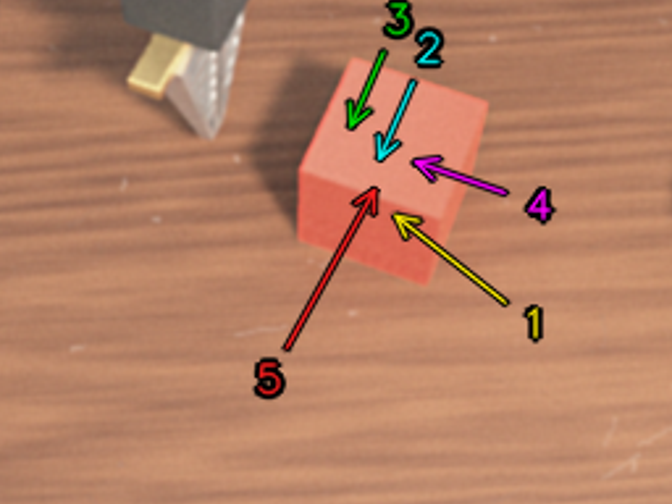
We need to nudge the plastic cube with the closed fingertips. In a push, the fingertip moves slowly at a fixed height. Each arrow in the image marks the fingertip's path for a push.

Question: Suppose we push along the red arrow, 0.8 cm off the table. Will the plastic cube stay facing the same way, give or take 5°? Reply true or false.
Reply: false

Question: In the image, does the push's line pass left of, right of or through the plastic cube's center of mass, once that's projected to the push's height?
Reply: Left of it

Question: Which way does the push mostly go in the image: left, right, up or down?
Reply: up
